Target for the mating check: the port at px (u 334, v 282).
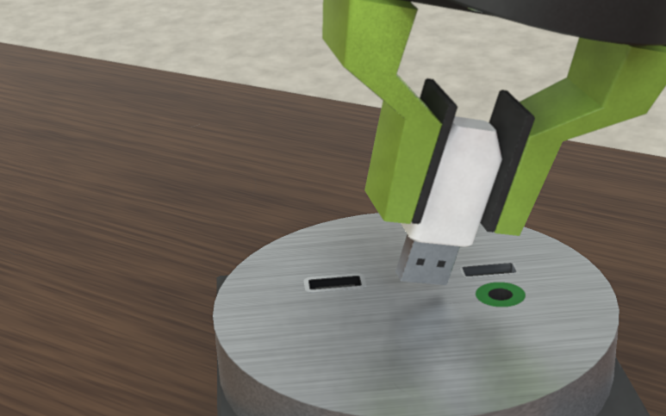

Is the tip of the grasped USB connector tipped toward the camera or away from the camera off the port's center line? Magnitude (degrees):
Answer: Toward, 1.7 deg
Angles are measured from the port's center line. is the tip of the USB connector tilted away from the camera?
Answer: no
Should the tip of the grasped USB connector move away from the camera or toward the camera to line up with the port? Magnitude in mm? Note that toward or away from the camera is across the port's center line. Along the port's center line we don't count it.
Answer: Away, 6.3 mm
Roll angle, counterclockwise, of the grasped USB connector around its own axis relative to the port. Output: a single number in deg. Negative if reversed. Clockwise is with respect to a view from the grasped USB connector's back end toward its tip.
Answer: 9.5
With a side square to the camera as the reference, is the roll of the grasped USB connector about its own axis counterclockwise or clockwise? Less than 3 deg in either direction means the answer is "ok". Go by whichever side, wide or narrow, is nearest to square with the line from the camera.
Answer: Counterclockwise
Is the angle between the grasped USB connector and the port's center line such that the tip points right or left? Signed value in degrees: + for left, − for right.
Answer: 16.6
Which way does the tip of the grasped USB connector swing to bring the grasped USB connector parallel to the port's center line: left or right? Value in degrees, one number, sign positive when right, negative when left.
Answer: 16.6
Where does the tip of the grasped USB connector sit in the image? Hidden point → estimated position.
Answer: (420, 278)
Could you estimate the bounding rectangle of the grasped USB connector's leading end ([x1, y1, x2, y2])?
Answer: [394, 271, 447, 286]
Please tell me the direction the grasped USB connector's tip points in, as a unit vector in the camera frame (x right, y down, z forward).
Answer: [-0.23, 0.86, 0.45]
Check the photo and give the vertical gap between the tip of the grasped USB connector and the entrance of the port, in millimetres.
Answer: 4.1 mm
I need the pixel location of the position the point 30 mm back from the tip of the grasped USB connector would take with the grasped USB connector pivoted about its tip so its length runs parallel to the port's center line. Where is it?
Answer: (420, 161)
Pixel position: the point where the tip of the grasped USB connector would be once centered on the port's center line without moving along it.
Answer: (334, 268)
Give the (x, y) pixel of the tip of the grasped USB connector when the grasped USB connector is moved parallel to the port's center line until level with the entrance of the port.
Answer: (421, 293)
